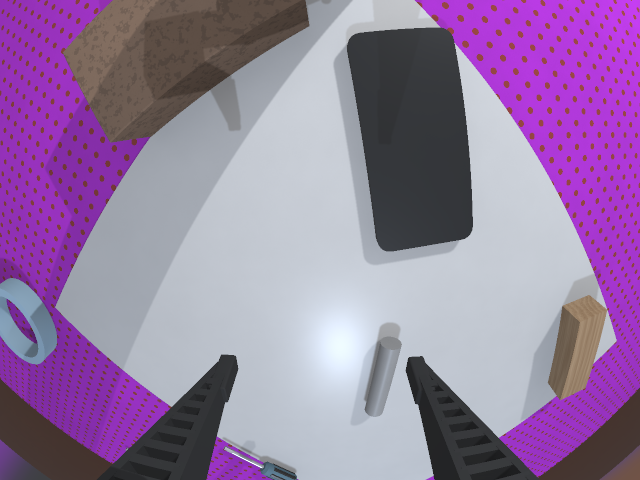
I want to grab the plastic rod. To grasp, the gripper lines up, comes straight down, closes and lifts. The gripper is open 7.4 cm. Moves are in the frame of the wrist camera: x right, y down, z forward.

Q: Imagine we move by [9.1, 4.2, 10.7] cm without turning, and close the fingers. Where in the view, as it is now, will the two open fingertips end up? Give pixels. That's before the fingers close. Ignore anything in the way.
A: [389, 362] and [475, 356]

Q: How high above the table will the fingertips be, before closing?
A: 1.2 cm

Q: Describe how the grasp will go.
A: A finger hits the plastic rod on the way in.

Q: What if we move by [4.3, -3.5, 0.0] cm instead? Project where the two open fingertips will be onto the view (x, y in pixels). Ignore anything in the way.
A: [337, 285] and [498, 282]
